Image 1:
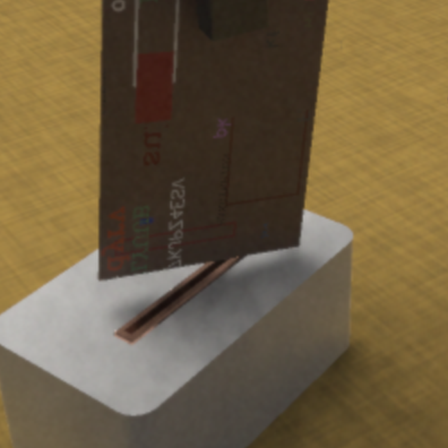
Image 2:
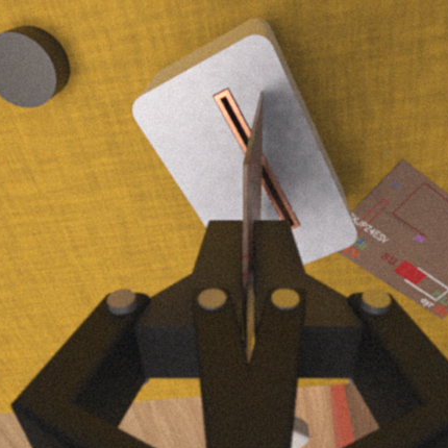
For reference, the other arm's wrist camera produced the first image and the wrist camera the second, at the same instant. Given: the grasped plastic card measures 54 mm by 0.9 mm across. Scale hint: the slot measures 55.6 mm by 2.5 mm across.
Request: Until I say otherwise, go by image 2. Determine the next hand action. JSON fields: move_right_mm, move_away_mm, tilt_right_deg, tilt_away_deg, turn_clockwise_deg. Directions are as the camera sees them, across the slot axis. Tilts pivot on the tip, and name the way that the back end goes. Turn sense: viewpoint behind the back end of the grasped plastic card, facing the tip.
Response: {"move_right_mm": -0.1, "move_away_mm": 0.0, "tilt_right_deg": 2, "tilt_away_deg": 8, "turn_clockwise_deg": -27}
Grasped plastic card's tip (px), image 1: (202, 262)
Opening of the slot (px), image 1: (203, 274)
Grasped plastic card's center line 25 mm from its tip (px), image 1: (208, 173)
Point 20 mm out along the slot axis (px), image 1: (199, 208)
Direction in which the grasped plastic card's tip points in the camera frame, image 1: [-0.08, 0.87, 0.48]
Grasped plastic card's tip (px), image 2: (260, 171)
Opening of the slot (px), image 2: (260, 166)
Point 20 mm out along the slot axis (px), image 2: (260, 192)
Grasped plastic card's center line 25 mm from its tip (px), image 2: (257, 195)
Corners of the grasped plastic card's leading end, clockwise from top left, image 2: (260, 95), (263, 95), (260, 237), (258, 237)
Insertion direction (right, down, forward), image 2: [0.02, -0.56, 0.83]
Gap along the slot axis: 3.7 mm
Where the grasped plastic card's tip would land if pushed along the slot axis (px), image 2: (260, 167)
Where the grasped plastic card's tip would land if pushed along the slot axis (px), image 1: (203, 274)
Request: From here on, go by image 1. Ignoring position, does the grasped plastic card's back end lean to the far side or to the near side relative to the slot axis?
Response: Far side
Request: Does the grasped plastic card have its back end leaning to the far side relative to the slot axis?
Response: Yes
